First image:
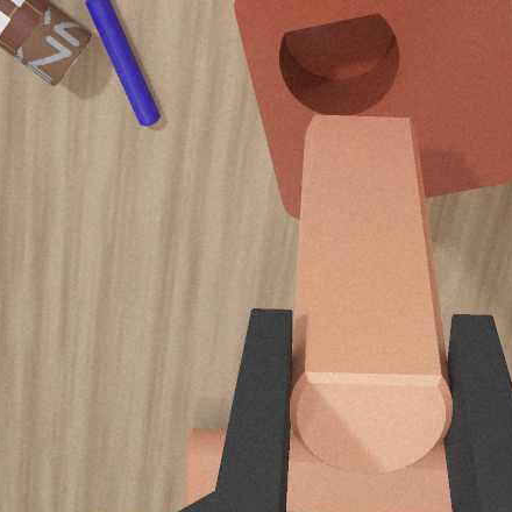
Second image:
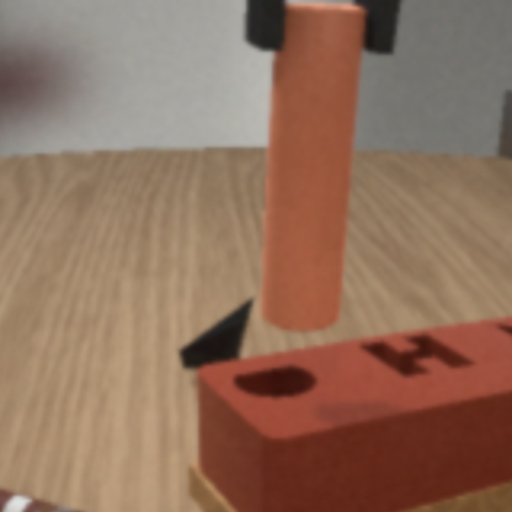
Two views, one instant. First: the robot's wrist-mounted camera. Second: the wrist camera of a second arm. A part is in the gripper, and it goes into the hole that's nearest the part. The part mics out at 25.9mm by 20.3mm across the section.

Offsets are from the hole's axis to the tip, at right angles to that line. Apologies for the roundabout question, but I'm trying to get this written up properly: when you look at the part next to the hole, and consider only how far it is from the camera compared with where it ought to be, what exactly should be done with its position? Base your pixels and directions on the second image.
Move it farther from the camera
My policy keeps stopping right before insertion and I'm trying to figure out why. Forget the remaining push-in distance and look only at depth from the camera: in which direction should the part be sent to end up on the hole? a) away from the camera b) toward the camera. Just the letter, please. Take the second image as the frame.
a
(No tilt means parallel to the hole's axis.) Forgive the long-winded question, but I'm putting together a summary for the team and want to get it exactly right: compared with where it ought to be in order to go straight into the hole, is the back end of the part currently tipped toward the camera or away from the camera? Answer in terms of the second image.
Toward
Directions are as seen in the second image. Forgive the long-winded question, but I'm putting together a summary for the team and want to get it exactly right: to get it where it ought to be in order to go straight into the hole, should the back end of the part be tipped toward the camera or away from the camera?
Away
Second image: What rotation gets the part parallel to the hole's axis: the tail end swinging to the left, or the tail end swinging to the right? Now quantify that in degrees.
left, 1°
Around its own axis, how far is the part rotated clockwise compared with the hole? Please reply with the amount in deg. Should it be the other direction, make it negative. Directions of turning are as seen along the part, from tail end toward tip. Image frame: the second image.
14
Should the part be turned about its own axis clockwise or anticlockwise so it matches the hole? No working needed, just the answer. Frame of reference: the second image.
anticlockwise
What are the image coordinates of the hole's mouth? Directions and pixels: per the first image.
[339, 59]
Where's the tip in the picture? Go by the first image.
[360, 144]
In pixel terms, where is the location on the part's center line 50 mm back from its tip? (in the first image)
[364, 252]
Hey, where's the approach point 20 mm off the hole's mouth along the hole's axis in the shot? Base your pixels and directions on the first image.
[339, 85]
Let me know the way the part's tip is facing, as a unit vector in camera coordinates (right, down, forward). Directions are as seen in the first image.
[-0.01, -0.54, 0.84]
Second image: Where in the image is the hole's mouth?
[274, 379]
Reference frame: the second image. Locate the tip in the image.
[300, 316]
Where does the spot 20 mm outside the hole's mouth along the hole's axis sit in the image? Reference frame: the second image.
[276, 326]
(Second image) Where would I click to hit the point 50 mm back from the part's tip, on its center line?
[309, 170]
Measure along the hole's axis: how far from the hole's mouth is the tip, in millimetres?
27.3 mm
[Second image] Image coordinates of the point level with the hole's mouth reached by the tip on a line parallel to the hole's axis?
[297, 391]
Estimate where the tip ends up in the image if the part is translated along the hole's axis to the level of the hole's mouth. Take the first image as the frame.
[358, 104]
